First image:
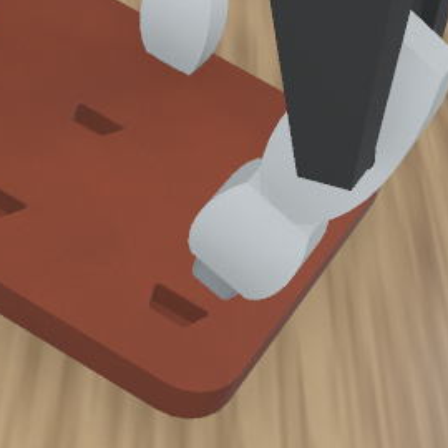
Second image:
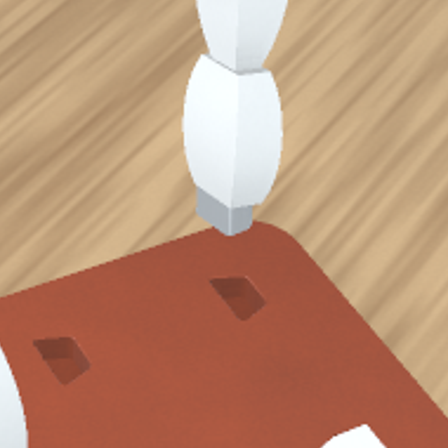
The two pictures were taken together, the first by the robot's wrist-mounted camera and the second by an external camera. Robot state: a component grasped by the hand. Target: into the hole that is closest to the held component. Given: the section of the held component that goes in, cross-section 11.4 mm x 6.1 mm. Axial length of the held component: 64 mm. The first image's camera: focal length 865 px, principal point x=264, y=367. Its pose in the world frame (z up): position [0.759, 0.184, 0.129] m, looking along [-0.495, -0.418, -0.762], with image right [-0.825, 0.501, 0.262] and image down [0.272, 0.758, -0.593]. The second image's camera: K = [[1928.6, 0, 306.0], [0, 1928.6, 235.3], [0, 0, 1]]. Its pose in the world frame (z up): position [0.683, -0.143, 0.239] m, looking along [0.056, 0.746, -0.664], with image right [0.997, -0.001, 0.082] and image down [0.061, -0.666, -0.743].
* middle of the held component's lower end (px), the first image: x=216, y=276
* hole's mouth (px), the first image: x=174, y=306
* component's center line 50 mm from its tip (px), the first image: x=363, y=114
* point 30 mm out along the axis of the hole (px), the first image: x=209, y=184
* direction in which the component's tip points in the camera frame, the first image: [-0.41, 0.32, 0.85]
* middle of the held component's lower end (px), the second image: x=226, y=222
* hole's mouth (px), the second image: x=240, y=294
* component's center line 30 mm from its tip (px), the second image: x=236, y=54
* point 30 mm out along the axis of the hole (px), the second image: x=251, y=161
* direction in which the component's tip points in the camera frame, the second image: [-0.07, 0.92, 0.39]
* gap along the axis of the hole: 12.2 mm
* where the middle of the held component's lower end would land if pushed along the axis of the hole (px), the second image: x=222, y=274
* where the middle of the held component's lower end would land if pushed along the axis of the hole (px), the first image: x=202, y=320
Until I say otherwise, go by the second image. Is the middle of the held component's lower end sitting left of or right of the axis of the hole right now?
left
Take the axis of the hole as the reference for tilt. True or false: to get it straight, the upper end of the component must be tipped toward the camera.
True
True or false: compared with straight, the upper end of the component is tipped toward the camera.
False
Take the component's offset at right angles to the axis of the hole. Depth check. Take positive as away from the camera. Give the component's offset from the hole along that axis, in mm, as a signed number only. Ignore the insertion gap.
+4.6
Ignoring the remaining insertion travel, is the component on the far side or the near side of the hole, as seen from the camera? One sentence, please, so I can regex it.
It is on the far side.
